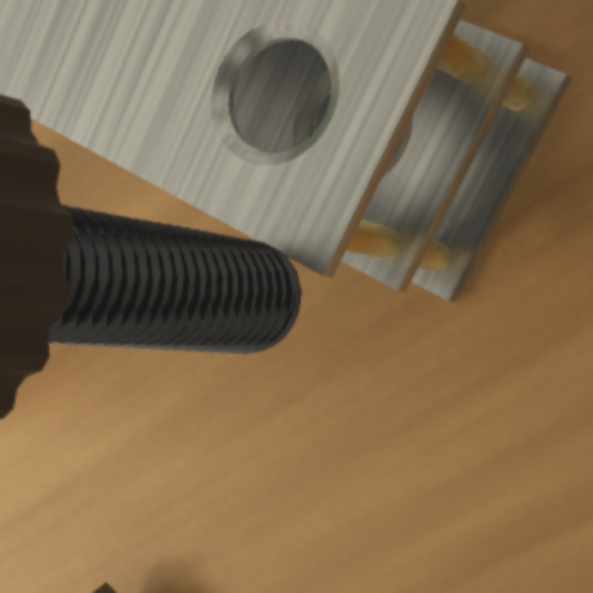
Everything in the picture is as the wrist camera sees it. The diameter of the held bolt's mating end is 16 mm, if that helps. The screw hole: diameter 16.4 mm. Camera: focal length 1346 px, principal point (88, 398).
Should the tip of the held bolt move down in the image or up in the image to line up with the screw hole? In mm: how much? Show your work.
Tip at (253, 298), screw hole at (273, 93)
Gap along the axis ≈ 2.3 mm
Pushed straight in, it lands at (261, 299)
Its miss has a component of 201.5 px down in the image
Scale that way ≈ 7.21 px/mm
Offset = 201.5 / 7.21 = 27.9 mm
Final answer: up, 27.9 mm
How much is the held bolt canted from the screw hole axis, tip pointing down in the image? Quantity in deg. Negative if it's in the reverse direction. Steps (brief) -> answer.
Tip at (253, 298)
50 mm back along its center line: (24, 271)
If it were straight, that would be at (30, 263)
The difference has a component of 9.0 px down in the image
At about 9.07 px/mm, that's 9.0 / 9.07 = 1.0 mm
Its tail end leans asin(1.0 / 50) = 1° that way, so its tip points up in the image
Final answer: -1
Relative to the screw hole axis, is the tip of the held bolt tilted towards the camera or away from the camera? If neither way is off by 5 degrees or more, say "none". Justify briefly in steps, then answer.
Tip at (253, 298)
50 mm back along its center line: (24, 271)
If it were straight, that would be at (30, 263)
The difference has a component of 3.8 px away from the camera
At about 7.12 px/mm, that's 3.8 / 7.12 = 0.5 mm
Its tail end leans asin(0.5 / 50) = 1° that way, so its tip points towards the camera
Final answer: none
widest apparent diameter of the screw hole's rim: 120 px
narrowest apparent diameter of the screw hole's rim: 99 px
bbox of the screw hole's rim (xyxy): [223, 34, 325, 151]
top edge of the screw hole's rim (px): (290, 35)
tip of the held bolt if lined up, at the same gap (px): (265, 89)
